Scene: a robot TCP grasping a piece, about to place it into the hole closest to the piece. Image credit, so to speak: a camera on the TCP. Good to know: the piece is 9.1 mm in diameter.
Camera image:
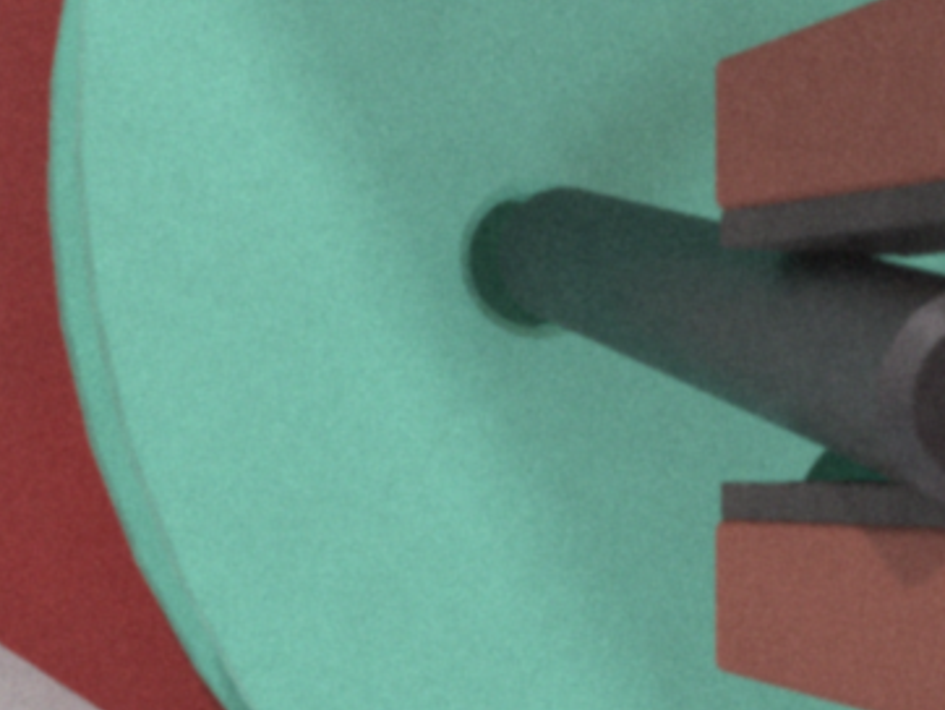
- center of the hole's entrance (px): [538, 259]
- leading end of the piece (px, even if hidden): [561, 253]
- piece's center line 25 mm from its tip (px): [656, 285]
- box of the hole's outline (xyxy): [471, 191, 603, 326]
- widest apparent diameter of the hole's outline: 136 px
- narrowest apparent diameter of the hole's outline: 131 px
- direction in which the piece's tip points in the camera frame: [-0.32, -0.15, 0.94]
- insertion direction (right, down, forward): [-0.35, 0.00, 0.94]
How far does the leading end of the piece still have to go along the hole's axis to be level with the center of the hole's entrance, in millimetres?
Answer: Hard to tell when looking along the axis: roughly 0 to 10 mm. A side view would help.
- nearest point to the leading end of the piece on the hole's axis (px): [559, 252]
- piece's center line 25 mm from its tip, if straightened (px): [667, 222]
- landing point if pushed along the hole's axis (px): [540, 259]
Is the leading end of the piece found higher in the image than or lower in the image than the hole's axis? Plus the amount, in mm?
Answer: 0.0 mm
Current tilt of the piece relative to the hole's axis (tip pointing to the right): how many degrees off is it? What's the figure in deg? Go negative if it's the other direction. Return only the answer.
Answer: 1
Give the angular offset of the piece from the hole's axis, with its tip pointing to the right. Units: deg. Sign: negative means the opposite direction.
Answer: 1
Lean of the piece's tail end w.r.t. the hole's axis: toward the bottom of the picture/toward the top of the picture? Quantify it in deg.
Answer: 9° down
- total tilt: 9°
